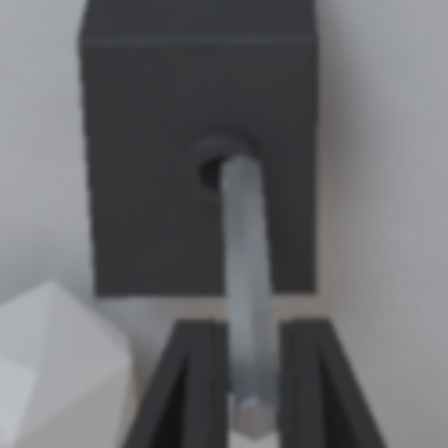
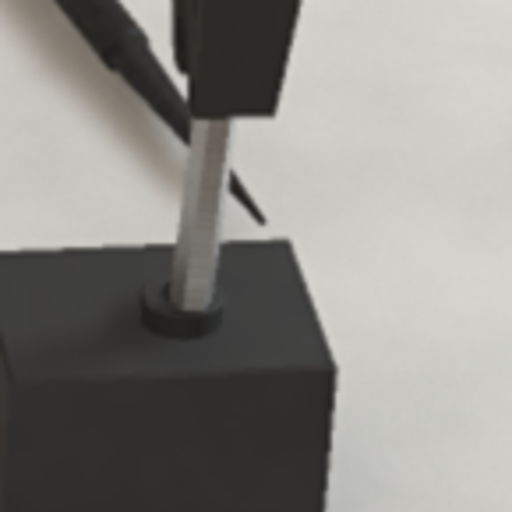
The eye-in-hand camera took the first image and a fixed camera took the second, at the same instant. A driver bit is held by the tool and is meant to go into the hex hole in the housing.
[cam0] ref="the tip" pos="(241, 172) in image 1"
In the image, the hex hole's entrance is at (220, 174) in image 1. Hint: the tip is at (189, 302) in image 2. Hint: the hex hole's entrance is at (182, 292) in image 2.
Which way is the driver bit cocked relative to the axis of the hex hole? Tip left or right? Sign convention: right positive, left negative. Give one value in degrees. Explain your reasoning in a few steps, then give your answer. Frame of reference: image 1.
Tip at (241, 172)
30 mm back along its center line: (250, 331)
If it were straight, that would be at (239, 341)
The difference has a component of 10.4 px right
At about 8.66 px/mm, that's 10.4 / 8.66 = 1.2 mm
Its rear end leans asin(1.2 / 30) = 2° that way, so its tip points left
Final answer: -2

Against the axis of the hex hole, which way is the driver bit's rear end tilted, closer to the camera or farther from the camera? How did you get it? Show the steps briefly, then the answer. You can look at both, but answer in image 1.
If it were straight, the driver bit would be seen about 38° from end-on
It's seen about 35° from end-on
Its rear end leans 38 - 35 = 3° closer to the camera, so its tip points farther from the camera
Final answer: closer

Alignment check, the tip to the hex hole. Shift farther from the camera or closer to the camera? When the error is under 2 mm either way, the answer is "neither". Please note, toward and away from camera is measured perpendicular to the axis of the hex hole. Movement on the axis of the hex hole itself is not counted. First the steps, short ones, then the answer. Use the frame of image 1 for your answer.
Image 1: tip at (241, 172), hex hole at (220, 174)
Image 2: tip at (189, 302), hex hole at (182, 292)
Let g be the gap along the axis, d the offset away from image 1's camera, and s the offset to the right in image 1
s ≈ 2.8 mm
In image 1 it looks -0.4 mm out along the axis: 0.62 g + 0.79 d - 0.01 s = -0.4
In image 2 it looks -1.2 mm out along the axis: 0.85 g - 0.09 d - 0.52 s = -1.2
Solving: g = 0.2 mm, d = -0.7 mm
Final answer: neither
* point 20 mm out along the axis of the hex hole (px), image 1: (217, 280)
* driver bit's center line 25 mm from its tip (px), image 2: (211, 145)
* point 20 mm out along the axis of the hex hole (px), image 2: (191, 164)
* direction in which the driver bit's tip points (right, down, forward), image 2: [-0.12, 0.85, 0.52]
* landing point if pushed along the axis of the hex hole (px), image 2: (189, 303)
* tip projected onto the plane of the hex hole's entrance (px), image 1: (241, 170)

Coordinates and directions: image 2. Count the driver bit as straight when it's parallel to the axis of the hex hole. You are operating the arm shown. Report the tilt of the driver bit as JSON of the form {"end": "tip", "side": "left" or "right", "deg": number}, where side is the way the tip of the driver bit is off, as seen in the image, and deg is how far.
{"end": "tip", "side": "left", "deg": 3}

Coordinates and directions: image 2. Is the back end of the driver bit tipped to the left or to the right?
right

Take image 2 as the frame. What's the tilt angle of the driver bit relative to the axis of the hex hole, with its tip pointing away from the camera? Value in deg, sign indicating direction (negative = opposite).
2
